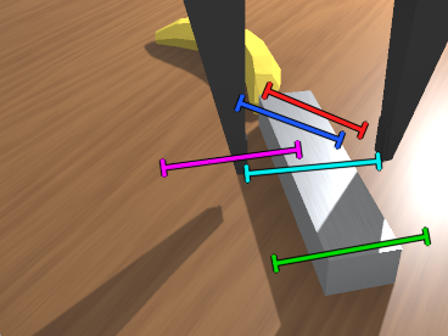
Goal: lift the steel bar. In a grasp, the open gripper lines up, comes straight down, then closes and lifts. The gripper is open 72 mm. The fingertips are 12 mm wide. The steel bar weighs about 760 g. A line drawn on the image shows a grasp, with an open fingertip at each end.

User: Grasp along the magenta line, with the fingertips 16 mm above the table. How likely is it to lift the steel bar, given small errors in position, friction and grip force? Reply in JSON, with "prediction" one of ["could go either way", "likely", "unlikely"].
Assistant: {"prediction": "unlikely"}
